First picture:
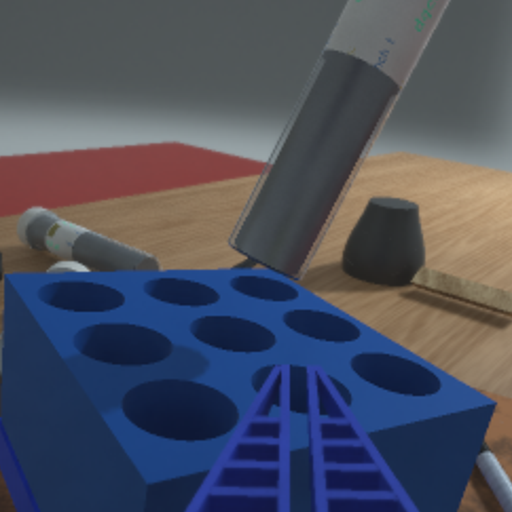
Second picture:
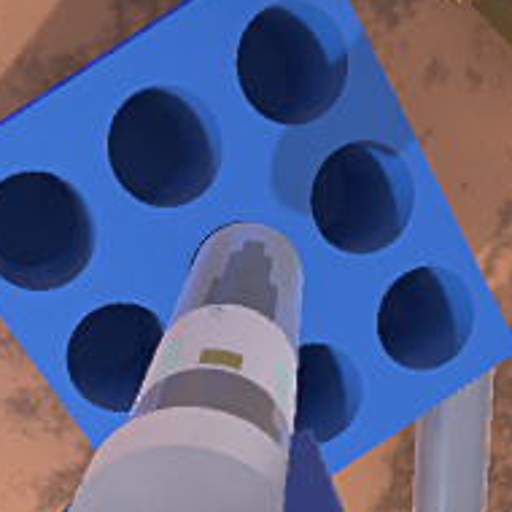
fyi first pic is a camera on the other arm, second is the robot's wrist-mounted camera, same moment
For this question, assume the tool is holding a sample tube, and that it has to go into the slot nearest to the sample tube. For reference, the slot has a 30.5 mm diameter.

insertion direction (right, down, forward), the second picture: [-0.24, -0.30, 0.92]
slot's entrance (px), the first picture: [232, 332]
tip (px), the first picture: [263, 262]
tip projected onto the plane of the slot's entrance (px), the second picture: [223, 264]
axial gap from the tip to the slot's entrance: 27.8 mm
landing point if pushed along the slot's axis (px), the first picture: [249, 339]

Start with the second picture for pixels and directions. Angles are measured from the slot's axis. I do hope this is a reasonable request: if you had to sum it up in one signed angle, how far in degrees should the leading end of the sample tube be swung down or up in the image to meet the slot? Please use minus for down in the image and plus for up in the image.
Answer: -9°

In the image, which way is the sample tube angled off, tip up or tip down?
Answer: Tip up
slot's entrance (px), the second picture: [243, 277]

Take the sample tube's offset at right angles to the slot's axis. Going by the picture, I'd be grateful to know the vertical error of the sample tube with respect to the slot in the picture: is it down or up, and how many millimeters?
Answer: Up, 3.8 mm

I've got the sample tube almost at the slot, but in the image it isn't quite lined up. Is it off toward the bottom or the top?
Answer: top
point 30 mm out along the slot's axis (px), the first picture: [247, 250]
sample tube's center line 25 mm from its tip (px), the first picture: [299, 193]
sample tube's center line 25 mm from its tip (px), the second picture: [240, 307]
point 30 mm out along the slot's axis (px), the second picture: [271, 292]
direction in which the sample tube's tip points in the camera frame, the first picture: [-0.45, 0.88, 0.16]
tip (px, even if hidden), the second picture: [247, 276]

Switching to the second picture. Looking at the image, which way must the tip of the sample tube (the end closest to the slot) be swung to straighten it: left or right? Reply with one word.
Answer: left

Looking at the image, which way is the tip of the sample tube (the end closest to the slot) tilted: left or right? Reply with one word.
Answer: right

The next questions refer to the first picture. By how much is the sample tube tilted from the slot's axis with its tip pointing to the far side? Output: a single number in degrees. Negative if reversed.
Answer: -11

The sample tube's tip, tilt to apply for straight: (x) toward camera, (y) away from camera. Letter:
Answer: y
